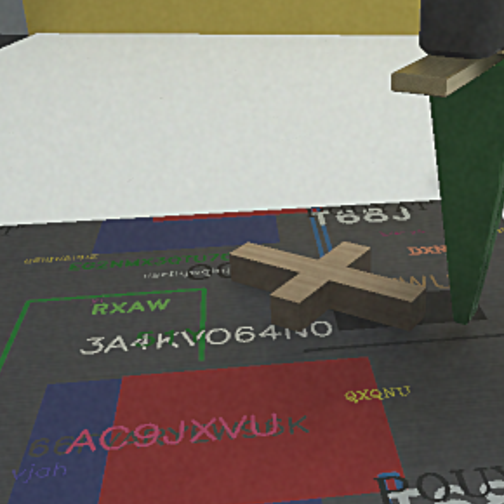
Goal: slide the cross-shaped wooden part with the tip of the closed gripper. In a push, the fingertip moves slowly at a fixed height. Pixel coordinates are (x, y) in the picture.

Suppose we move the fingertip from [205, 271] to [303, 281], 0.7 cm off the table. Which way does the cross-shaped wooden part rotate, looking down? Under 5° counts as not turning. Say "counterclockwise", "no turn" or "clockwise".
clockwise
